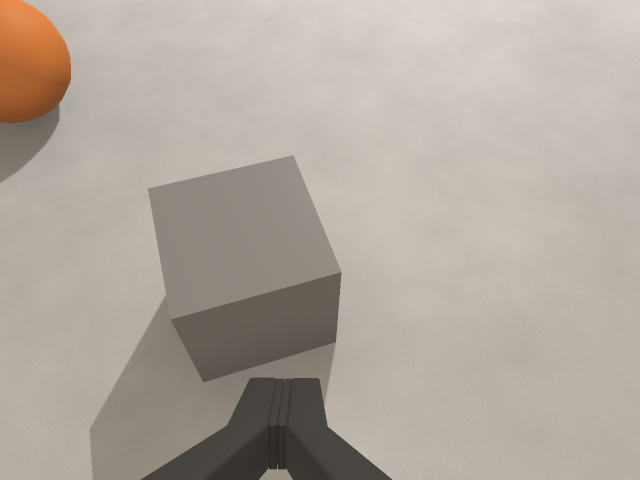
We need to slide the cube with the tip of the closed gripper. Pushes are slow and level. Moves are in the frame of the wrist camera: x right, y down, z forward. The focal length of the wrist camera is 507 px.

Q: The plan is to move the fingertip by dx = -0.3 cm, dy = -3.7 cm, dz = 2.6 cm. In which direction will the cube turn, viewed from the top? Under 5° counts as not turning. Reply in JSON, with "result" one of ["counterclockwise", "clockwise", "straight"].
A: {"result": "counterclockwise"}

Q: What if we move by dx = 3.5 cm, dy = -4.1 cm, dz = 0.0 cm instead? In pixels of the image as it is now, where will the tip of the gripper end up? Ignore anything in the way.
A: [398, 264]

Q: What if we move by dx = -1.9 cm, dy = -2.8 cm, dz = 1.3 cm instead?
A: [230, 301]

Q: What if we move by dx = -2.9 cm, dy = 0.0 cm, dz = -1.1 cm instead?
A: [179, 409]
